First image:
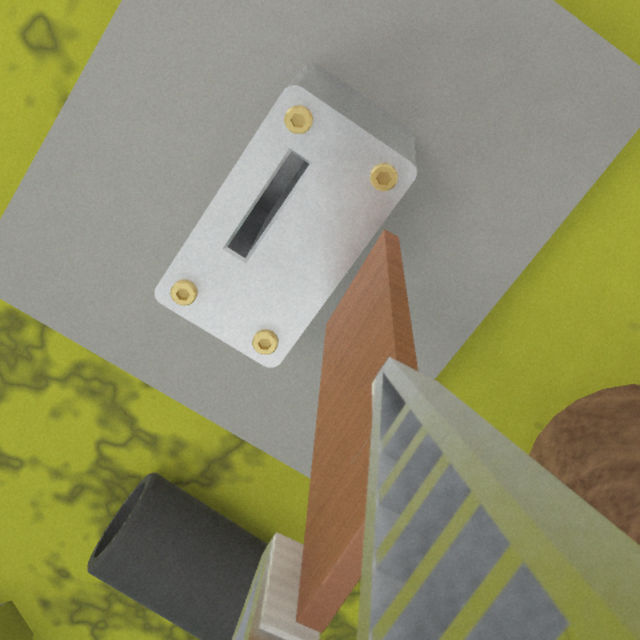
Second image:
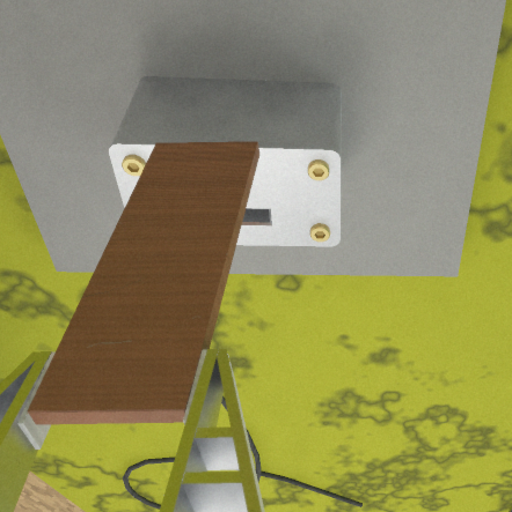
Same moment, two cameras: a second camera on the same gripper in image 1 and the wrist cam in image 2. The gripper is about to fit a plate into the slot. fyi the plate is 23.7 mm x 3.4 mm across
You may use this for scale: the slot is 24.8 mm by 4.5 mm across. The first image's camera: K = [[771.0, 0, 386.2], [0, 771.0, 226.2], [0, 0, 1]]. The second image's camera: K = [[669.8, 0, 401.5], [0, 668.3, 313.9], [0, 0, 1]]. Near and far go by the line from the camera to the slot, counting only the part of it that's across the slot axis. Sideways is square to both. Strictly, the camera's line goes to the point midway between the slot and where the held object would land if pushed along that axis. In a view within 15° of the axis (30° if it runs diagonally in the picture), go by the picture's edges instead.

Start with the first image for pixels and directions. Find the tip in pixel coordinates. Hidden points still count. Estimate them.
x=361, y=280
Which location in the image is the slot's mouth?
x=267, y=207
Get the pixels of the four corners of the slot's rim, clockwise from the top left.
x=290, y=152, x=309, y=164, x=244, y=259, x=226, y=248
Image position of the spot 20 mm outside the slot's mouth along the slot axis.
x=249, y=240
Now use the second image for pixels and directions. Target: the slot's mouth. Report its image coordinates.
x=221, y=216
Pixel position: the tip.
x=208, y=148
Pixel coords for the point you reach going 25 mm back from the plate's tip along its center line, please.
x=185, y=211
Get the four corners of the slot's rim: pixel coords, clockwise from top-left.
x=172, y=208, x=268, y=210, x=269, y=223, x=175, y=222
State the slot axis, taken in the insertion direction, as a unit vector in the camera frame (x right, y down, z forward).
[-0.06, -0.72, 0.69]
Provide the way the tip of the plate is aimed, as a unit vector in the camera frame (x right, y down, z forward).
[-0.01, -0.70, 0.71]
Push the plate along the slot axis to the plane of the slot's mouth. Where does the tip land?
x=211, y=137
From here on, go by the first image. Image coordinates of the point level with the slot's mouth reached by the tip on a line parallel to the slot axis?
x=362, y=271
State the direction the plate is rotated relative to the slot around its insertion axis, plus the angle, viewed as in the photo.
counterclockwise, 4.4°
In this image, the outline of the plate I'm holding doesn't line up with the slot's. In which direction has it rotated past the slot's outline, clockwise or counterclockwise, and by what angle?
Counterclockwise, 4.4°.
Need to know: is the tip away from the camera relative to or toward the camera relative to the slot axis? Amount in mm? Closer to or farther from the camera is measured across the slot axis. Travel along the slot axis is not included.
Away, 7.6 mm
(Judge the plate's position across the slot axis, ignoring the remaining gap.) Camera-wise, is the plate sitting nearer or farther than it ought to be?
farther
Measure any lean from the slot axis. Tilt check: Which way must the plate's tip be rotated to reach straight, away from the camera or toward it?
The tip must be rotated 2.1° toward the camera.
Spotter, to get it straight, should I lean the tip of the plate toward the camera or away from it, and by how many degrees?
Toward the camera, 2.1°
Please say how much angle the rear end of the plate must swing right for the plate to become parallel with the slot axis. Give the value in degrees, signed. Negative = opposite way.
-2.2
